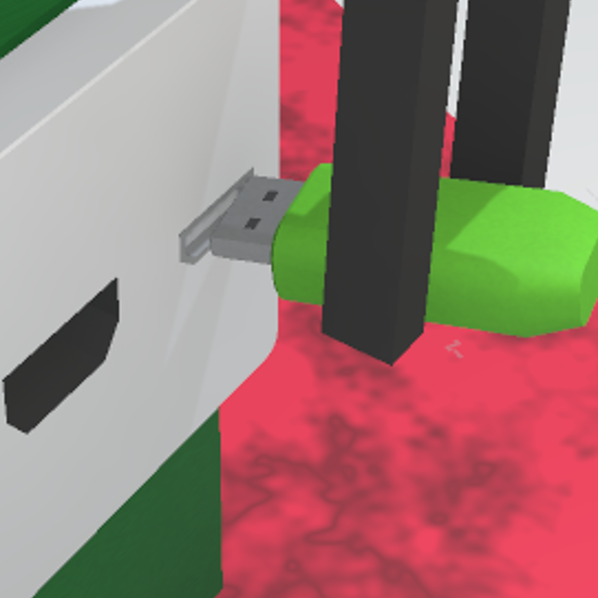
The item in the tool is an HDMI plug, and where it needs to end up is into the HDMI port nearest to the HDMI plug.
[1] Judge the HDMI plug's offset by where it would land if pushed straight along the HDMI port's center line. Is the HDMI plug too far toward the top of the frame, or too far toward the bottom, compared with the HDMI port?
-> Too far toward the top
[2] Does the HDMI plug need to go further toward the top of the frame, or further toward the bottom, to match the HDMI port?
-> Further toward the bottom
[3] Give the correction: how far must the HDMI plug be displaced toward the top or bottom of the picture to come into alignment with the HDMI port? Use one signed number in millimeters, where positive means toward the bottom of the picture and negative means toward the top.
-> +0.8 mm
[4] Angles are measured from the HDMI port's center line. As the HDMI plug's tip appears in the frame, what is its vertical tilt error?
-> Tip tilted down
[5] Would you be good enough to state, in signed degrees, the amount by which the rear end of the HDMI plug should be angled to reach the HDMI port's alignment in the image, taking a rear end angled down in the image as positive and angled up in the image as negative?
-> +14.1°
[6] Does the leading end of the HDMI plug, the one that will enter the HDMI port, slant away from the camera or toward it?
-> toward
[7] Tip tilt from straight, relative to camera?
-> 3.5° toward the camera.
